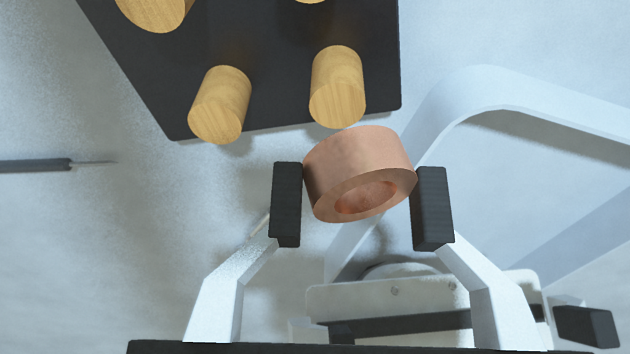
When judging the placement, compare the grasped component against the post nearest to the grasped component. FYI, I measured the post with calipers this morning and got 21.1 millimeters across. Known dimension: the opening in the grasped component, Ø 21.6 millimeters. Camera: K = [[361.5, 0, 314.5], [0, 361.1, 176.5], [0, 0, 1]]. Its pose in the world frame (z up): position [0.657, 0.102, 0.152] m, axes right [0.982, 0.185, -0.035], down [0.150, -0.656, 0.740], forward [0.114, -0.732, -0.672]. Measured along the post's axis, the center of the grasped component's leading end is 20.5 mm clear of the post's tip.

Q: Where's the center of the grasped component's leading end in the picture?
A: [350, 157]
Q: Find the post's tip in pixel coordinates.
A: [337, 107]
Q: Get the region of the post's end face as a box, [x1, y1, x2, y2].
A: [309, 82, 365, 128]
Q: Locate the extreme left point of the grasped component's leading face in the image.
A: [301, 171]
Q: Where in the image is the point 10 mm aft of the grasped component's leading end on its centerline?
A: [359, 181]
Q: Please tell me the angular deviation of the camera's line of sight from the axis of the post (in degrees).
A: 37 degrees
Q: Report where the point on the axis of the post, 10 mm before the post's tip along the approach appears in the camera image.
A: [337, 124]
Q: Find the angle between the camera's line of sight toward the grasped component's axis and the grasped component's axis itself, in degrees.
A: 60 degrees
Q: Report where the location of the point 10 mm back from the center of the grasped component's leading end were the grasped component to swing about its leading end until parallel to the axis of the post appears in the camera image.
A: [351, 179]
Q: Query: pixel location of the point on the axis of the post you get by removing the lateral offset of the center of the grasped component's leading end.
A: [337, 144]
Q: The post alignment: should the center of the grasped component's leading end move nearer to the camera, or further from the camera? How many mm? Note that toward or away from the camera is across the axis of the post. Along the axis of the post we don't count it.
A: Nearer, 7 mm
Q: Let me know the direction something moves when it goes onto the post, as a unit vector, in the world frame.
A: [0.00, 0.00, -1.00]
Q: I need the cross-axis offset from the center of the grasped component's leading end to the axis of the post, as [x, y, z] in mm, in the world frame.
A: [-5.8, 5.3, 0.0]
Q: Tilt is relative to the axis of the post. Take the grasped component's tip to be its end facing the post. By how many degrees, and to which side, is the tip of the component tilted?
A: 16° to the left
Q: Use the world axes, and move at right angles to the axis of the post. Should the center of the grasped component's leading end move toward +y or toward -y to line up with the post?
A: +y
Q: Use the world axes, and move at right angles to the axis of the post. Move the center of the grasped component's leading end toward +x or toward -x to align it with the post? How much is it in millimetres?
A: -x, 6 mm
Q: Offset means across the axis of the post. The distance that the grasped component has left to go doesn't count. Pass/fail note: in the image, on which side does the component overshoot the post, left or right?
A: Right
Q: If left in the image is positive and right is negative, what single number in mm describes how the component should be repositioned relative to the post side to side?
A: +4 mm
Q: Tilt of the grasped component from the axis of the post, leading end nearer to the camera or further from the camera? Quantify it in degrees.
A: Nearer, 14 degrees
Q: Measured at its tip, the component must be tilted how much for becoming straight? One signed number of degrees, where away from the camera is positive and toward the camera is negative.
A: +14°
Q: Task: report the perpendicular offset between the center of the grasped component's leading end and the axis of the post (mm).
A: 8 mm
